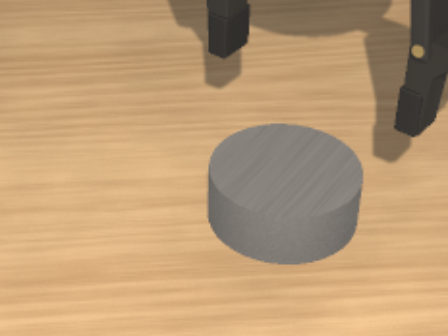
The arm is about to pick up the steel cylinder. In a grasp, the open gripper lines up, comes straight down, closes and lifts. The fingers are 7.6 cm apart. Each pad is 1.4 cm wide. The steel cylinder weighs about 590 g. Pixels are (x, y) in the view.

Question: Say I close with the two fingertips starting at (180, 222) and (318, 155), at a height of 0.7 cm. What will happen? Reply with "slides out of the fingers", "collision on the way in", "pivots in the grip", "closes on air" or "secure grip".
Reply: secure grip
